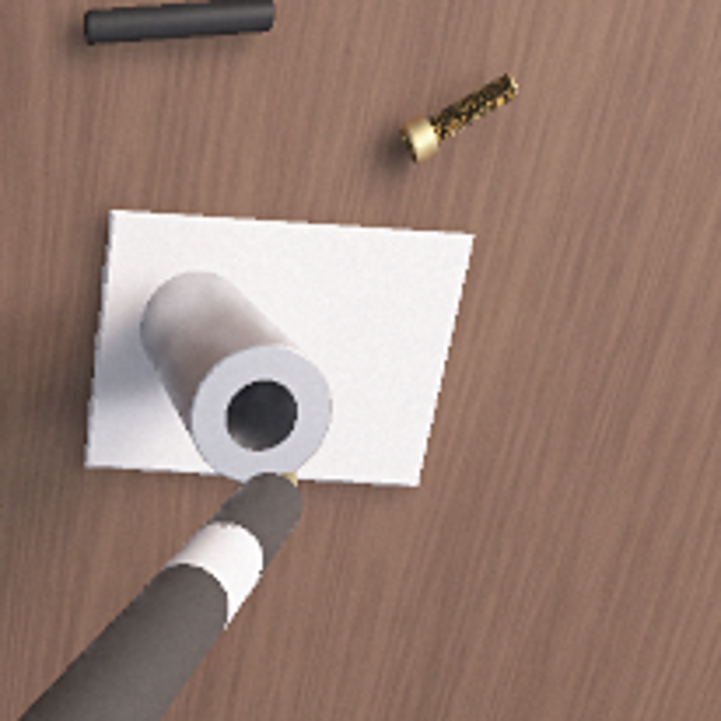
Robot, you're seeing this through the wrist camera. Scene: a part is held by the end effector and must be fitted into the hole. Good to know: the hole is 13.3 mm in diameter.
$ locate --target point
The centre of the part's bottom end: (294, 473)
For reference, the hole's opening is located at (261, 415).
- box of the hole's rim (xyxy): [225, 379, 297, 451]
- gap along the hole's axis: 35.5 mm
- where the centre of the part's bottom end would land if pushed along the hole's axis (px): (251, 414)

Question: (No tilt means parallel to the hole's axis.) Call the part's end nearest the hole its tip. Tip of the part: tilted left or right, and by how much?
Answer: Right by 22°

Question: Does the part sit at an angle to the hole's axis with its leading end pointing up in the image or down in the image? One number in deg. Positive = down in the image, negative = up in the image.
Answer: 5

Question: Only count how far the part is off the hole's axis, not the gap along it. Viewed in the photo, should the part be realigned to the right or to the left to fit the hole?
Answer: Right

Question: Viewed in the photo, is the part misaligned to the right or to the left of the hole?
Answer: Left
